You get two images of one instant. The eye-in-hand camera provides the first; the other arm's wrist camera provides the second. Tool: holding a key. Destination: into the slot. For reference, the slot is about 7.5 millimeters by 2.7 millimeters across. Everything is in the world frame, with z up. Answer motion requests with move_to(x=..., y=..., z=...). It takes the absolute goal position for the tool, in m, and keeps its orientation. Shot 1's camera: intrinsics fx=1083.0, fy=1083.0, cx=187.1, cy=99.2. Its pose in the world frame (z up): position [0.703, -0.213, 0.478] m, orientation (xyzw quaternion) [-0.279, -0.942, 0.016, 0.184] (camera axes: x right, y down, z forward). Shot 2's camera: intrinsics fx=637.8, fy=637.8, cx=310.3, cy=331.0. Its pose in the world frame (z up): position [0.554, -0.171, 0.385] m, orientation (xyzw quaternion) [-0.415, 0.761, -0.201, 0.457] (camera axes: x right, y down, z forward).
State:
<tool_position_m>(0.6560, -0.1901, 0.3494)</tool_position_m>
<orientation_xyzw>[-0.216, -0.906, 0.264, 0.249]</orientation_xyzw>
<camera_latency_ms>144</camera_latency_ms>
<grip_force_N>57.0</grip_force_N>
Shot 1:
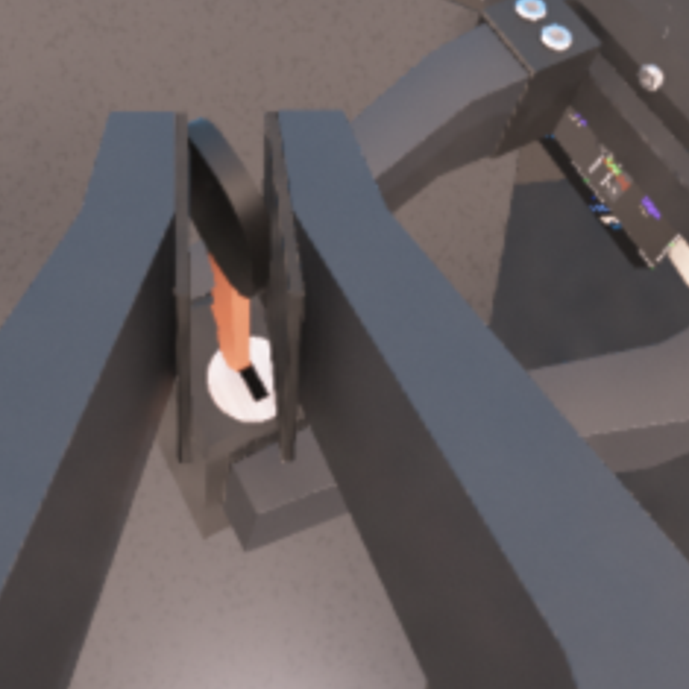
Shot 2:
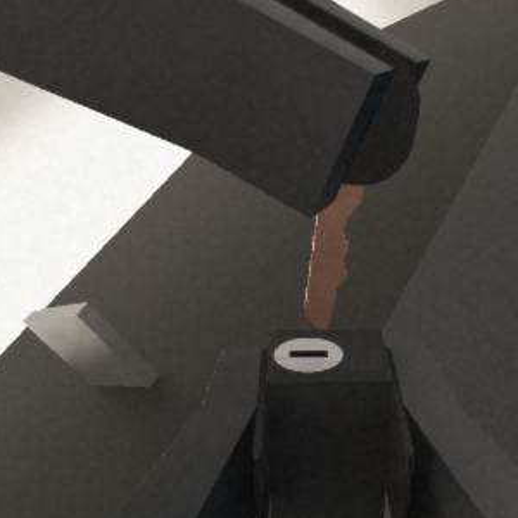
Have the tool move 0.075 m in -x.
move_to(x=0.5810, y=-0.1901, z=0.3494)

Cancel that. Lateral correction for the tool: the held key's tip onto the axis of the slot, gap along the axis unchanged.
move_to(x=0.6544, y=-0.1876, z=0.3510)
